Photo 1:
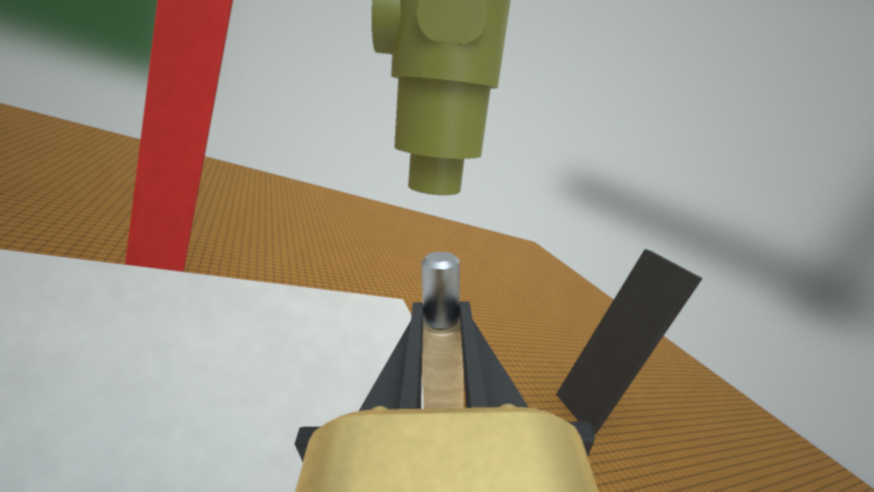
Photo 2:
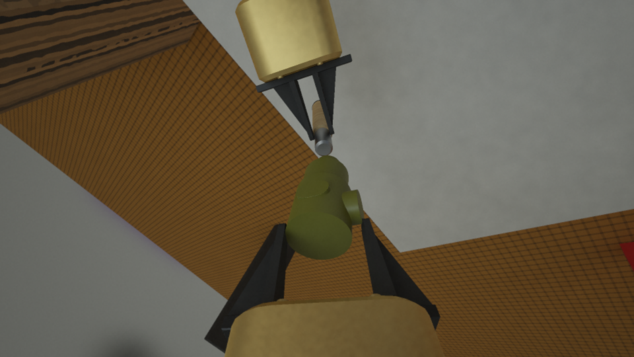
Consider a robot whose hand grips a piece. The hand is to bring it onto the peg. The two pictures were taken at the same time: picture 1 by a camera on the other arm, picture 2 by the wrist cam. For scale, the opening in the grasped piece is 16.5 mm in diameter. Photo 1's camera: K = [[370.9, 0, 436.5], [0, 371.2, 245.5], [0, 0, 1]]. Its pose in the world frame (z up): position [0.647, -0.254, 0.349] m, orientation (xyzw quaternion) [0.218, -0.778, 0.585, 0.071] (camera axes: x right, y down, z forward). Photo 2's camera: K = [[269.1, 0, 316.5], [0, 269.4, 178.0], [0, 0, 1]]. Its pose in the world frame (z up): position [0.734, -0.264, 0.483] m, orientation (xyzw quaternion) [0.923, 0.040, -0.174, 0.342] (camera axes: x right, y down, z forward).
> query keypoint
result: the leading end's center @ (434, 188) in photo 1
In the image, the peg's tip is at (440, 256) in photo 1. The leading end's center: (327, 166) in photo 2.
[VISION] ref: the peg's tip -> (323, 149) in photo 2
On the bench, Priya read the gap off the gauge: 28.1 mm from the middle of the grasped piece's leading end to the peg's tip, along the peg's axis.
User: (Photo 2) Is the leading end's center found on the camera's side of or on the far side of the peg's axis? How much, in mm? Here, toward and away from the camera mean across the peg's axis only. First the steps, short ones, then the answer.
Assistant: Photo 2: leading end at (327, 166), peg at (323, 149)
Photo 1: leading end at (434, 188), peg at (440, 256)
Let g be the gap along the axis, d the offset away from photo 2's camera, and s the offset to the right in photo 2
s ≈ 1.9 mm
In photo 2 it looks 13.7 mm out along the axis: 0.47 g + 0.88 d - 0.01 s = 13.7
In photo 1 it looks 26.6 mm out along the axis: 0.93 g + 0.35 d + 0.07 s = 26.6
Solving: g = 28.3 mm, d = 0.5 mm
Answer: Far side, 0.5 mm
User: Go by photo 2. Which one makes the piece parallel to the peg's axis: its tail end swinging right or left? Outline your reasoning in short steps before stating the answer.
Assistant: Leading end at (327, 166)
50 mm back along its center line: (322, 207)
If it were straight, that would be at (332, 207)
The difference has a component of 9.8 px left
At about 1.56 px/mm, that's 9.8 / 1.56 = 6.3 mm
Its tail end leans asin(6.3 / 50) = 7° that way, so its leading end points right
Answer: Right
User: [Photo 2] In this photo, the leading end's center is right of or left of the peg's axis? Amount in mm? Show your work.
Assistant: Leading end at (327, 166), peg at (323, 149)
Gap along the axis ≈ 28.1 mm
Pushed straight on, it lands at (326, 149)
Its miss has a component of 2.2 px right
Scale that way ≈ 1.14 px/mm
Offset = 2.2 / 1.14 = 1.9 mm
Answer: Right, 1.9 mm
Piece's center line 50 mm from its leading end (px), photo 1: (448, 45)
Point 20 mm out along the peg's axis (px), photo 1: (439, 209)
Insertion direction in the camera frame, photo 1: [0.02, 0.94, 0.33]
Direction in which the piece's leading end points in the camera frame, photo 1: [-0.10, 0.93, 0.36]
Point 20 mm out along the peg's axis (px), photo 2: (325, 160)
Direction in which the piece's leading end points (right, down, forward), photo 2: [0.10, -0.56, 0.82]
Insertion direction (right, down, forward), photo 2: [-0.02, -0.56, 0.83]
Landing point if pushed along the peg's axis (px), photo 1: (436, 255)
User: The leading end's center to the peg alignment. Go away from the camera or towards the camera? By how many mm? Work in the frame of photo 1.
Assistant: Towards, 1.1 mm
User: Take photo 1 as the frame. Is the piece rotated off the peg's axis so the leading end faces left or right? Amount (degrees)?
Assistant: Left, 7°
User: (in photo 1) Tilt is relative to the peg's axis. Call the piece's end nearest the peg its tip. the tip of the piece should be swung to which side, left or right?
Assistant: right
